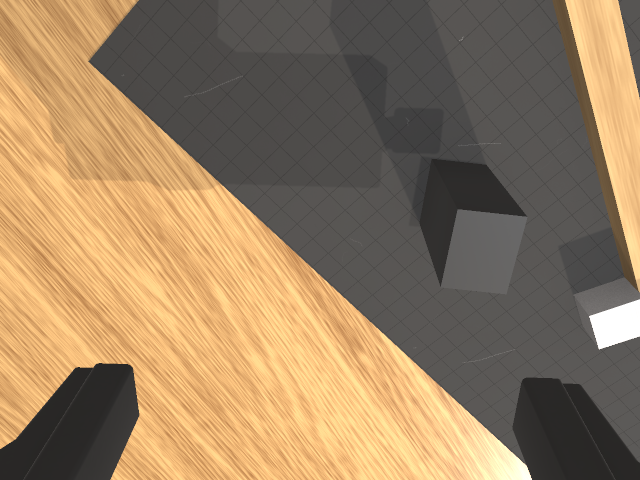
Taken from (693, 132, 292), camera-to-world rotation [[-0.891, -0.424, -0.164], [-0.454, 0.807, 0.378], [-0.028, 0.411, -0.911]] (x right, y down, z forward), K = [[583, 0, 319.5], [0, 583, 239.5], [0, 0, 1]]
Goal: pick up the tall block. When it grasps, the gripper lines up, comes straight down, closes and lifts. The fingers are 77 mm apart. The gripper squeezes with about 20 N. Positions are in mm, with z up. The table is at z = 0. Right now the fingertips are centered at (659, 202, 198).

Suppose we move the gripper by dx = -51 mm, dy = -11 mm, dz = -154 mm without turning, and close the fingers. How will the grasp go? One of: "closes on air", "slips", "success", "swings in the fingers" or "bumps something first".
success

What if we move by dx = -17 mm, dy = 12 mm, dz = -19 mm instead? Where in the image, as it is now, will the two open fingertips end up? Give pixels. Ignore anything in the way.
(211, 402) and (524, 412)

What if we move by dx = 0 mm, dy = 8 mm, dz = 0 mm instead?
(124, 418) and (492, 430)

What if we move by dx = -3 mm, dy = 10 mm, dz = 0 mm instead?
(136, 429) and (502, 442)
